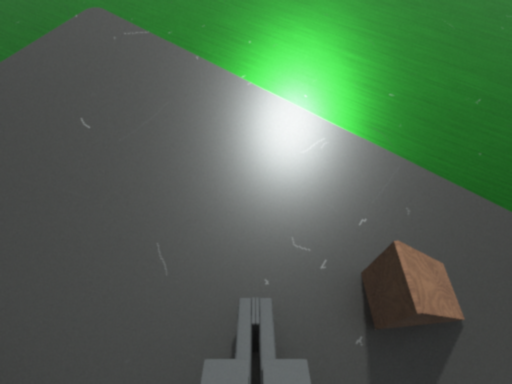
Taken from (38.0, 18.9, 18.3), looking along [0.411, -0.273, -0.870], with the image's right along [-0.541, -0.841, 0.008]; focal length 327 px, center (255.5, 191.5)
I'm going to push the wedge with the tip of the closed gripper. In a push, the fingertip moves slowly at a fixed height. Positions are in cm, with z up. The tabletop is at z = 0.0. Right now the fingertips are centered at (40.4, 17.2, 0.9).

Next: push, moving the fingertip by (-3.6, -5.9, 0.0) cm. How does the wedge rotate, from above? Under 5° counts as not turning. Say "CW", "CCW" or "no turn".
CCW

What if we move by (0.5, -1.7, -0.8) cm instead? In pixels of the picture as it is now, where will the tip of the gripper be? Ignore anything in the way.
(276, 287)

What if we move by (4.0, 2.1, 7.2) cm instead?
(145, 208)

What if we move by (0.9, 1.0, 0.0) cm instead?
(229, 307)

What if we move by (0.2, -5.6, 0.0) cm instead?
(338, 251)
